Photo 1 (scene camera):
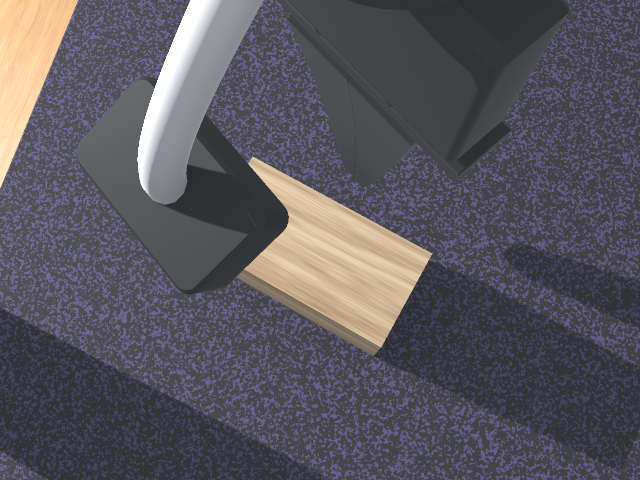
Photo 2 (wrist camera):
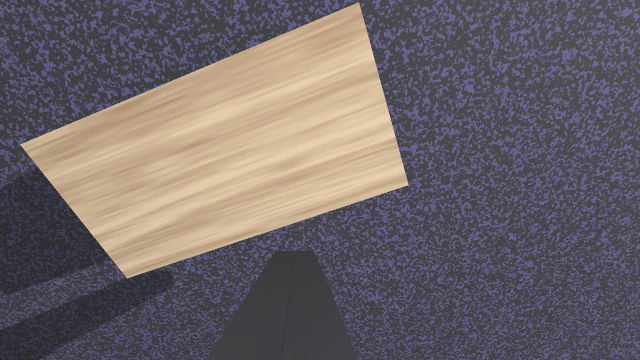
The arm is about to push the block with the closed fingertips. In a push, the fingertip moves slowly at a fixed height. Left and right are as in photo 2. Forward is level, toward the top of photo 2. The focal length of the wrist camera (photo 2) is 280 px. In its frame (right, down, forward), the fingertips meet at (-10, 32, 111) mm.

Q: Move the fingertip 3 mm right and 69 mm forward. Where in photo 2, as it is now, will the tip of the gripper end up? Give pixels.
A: (297, 73)

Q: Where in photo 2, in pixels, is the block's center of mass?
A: (244, 141)

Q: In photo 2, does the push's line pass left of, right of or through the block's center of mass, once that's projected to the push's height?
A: Right of it

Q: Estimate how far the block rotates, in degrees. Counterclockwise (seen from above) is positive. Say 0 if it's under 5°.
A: 41

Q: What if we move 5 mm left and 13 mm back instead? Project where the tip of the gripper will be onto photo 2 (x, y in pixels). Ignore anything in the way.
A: (283, 285)

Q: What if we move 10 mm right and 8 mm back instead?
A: (321, 275)

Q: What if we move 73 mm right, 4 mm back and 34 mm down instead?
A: (442, 223)

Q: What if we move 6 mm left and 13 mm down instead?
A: (283, 240)

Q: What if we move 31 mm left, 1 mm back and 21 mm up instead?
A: (196, 303)

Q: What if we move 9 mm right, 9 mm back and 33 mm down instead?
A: (318, 232)
